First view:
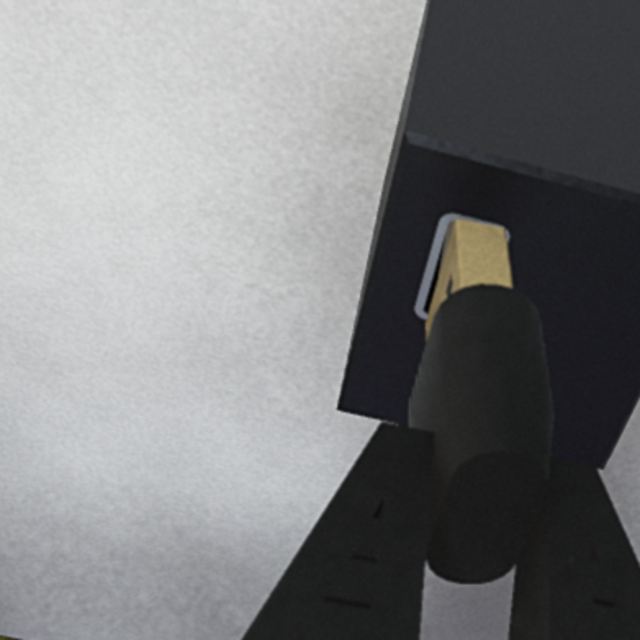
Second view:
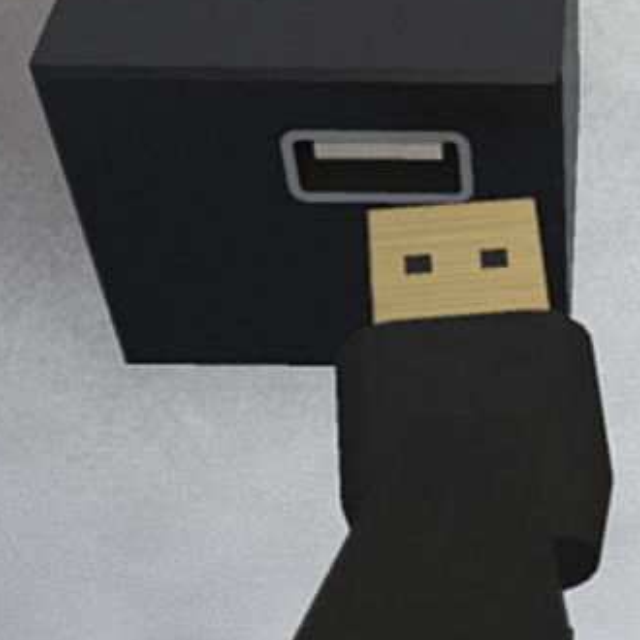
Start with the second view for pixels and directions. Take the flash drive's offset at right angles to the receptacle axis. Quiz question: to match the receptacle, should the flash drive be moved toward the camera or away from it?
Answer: Away from it

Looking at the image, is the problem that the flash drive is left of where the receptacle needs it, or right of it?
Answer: It's right of it.

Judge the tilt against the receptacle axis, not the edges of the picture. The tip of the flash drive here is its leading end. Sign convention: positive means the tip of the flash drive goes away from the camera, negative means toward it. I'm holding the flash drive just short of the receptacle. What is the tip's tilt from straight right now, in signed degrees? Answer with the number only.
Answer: -5

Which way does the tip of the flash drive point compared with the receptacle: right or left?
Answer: Left
